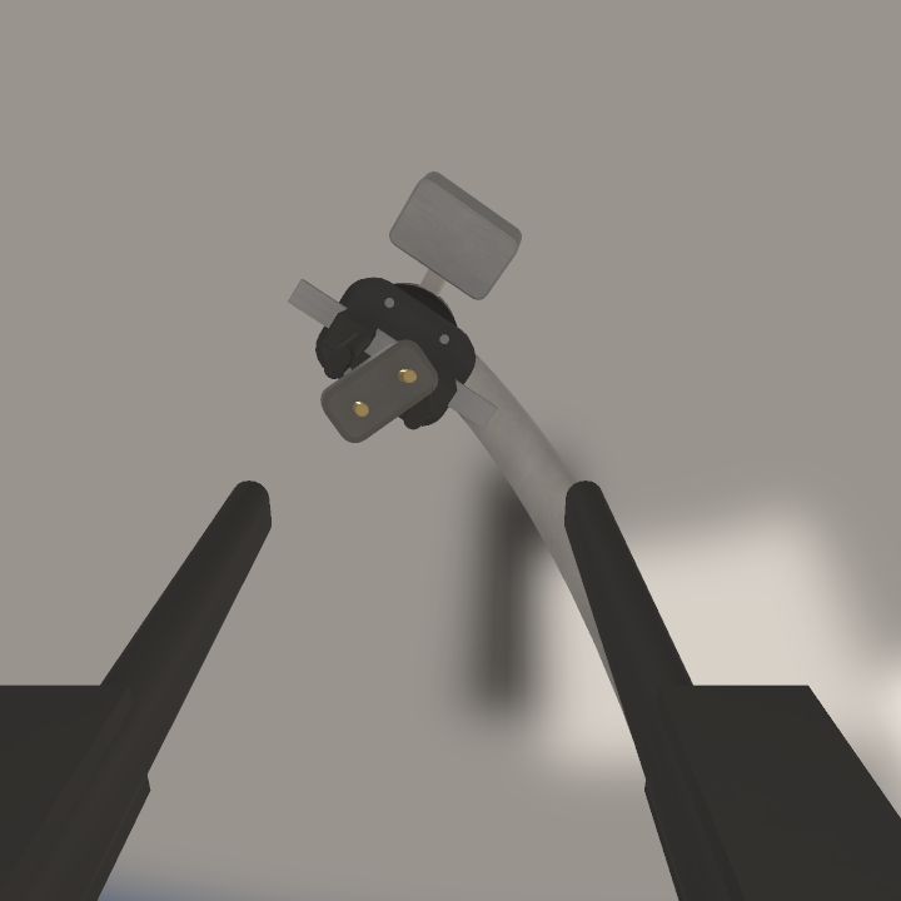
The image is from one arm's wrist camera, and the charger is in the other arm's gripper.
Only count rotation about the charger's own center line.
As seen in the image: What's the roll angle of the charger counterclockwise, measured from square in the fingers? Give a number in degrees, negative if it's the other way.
-22

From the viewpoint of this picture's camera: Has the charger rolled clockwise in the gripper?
Yes

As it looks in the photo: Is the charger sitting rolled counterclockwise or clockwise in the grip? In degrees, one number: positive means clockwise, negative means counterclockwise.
22
